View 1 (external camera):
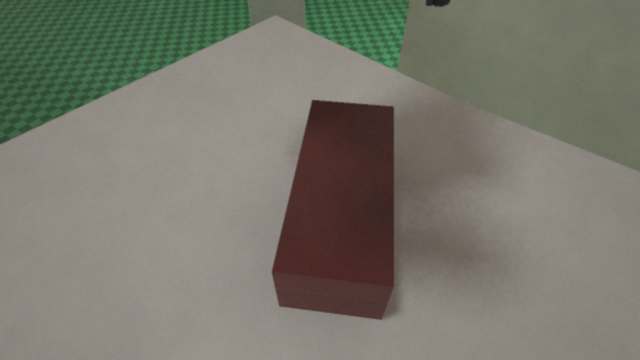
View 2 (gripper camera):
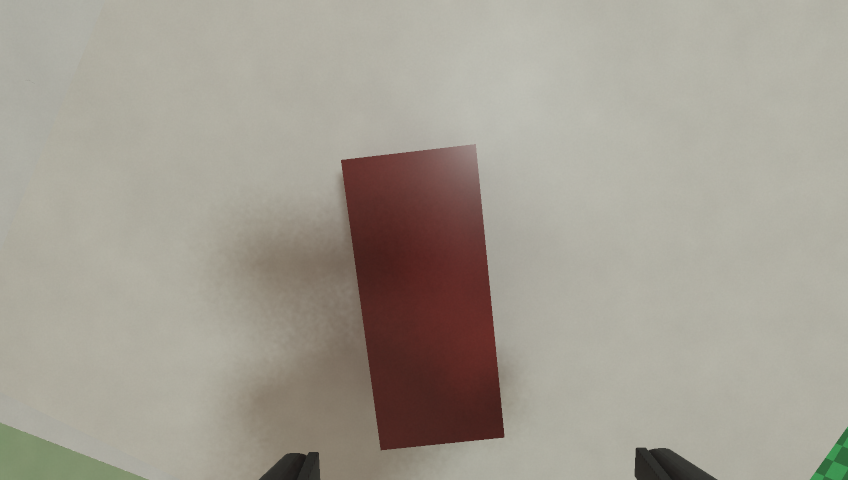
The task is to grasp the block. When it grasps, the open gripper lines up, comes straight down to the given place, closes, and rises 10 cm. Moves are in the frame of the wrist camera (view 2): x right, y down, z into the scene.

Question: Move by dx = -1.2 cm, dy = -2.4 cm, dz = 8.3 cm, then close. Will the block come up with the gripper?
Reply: No.
